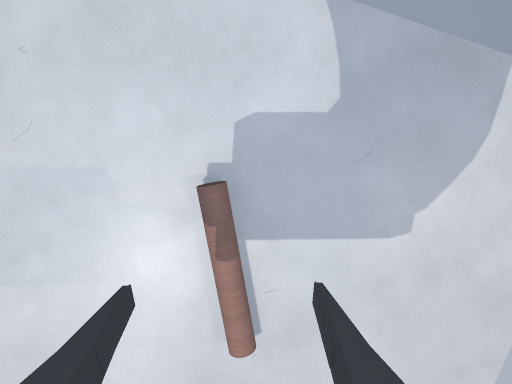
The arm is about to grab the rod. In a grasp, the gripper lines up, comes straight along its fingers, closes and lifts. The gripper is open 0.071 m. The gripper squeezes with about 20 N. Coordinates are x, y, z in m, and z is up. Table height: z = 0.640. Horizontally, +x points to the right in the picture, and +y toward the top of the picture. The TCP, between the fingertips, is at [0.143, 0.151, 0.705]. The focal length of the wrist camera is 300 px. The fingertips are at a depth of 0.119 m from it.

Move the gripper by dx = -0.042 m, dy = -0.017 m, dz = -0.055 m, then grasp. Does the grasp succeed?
No.

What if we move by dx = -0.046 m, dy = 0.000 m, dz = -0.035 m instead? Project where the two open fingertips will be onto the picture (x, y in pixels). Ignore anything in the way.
[68, 261] and [209, 259]

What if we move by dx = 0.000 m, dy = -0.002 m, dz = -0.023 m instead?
[152, 275] and [302, 273]

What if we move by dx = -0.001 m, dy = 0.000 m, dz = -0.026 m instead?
[150, 268] and [298, 266]
